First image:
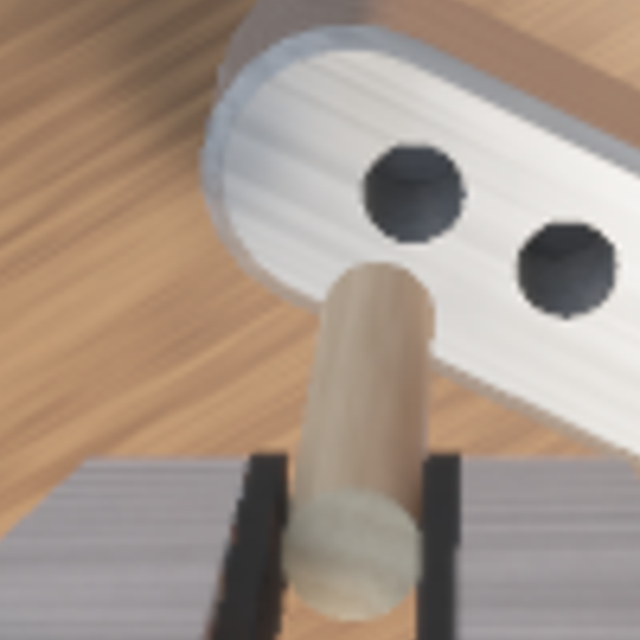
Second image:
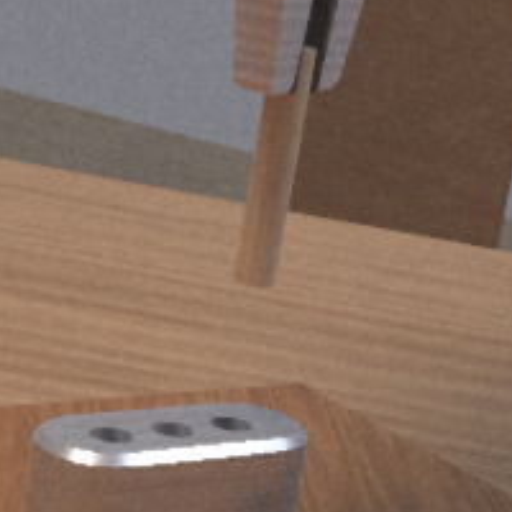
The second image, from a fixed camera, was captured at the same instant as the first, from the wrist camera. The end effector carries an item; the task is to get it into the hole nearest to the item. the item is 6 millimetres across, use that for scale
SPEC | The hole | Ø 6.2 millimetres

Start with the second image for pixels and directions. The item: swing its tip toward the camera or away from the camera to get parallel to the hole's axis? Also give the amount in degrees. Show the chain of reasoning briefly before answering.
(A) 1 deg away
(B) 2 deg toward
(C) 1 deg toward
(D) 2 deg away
Tip at (253, 282)
20 mm back along its center line: (278, 141)
If it were straight, that would be at (275, 141)
The difference has a component of 0.8 px away from the camera
At about 1.27 px/mm, that's 0.8 / 1.27 = 0.6 mm
Its back end leans asin(0.6 / 20) = 2° that way, so its tip points toward the camera
So: D
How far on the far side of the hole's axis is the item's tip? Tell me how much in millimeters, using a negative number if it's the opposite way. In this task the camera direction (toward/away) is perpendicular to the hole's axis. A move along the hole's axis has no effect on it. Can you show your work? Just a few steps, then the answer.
The second image: tip at (253, 282), hole at (231, 424)
The first image: tip at (378, 316), hole at (413, 193)
Let g be the gap along the axis, d the offset away from the second image's camera, and s the offset to the right in the second image
s ≈ -0.1 mm
In the second image it looks 20.3 mm out along the axis: 0.95 g + 0.31 d = 20.3
In the first image it looks -2.2 mm across the axis (right is positive): -0.93 d - 0.36 s = -2.2
Solving: g = 20.6 mm, d = 2.4 mm
So: +2.4
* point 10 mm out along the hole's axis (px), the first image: (416, 240)
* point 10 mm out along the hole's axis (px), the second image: (241, 358)
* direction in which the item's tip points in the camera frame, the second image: [-0.16, 0.93, 0.33]
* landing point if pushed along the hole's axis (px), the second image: (231, 419)
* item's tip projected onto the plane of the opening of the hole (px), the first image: (377, 210)
